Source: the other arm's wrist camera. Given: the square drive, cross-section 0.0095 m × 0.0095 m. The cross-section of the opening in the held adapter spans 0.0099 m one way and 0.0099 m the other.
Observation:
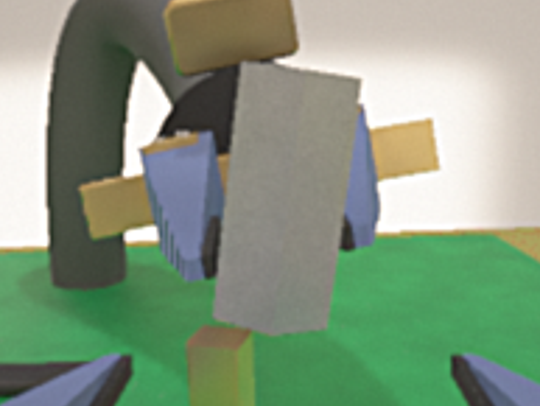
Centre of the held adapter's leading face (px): (268, 314)
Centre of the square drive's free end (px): (219, 336)
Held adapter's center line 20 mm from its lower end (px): (282, 202)
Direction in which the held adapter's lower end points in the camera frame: [-0.13, 0.96, 0.26]
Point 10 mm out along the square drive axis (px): (217, 281)
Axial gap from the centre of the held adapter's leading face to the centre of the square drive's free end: 2.6 mm
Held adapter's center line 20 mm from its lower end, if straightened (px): (267, 201)
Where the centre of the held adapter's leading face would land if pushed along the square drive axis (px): (268, 328)

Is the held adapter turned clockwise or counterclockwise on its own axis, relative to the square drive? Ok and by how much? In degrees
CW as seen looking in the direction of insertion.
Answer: 16° counterclockwise

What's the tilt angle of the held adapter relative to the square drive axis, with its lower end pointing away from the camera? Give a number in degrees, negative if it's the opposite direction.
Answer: -2

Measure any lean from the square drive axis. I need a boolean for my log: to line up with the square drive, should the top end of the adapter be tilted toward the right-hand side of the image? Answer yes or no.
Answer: no
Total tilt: 8°
